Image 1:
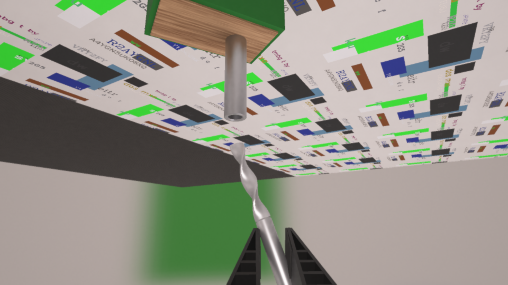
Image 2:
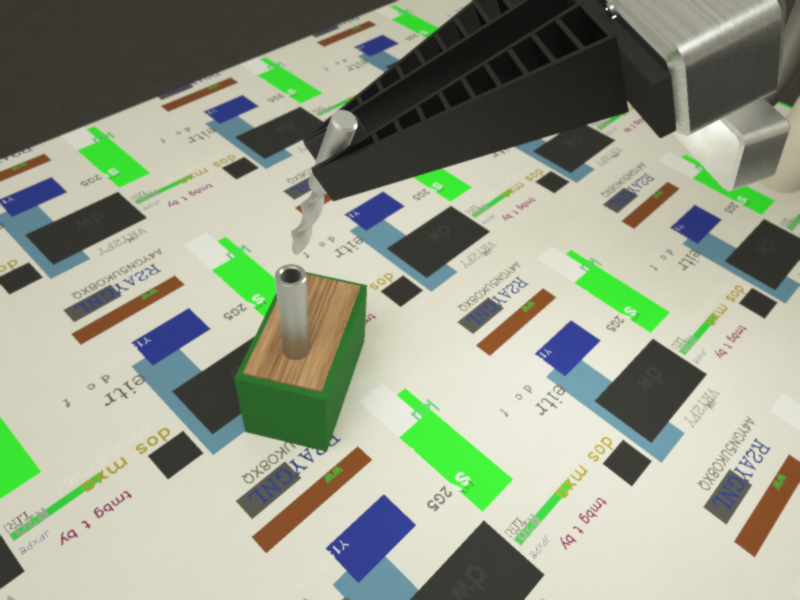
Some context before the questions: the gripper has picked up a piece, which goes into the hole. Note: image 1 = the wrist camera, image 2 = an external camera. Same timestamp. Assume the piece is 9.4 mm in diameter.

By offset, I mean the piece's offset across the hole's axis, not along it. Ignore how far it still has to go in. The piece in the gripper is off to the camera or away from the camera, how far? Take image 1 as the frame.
To the camera, 3.6 mm.
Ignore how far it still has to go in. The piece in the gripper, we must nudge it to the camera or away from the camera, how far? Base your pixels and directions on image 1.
Away from the camera, 3.6 mm.
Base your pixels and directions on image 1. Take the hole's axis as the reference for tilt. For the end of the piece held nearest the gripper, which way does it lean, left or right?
right
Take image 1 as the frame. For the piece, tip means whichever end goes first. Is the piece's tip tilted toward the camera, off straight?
No.
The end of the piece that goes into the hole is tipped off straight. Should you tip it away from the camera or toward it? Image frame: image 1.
toward
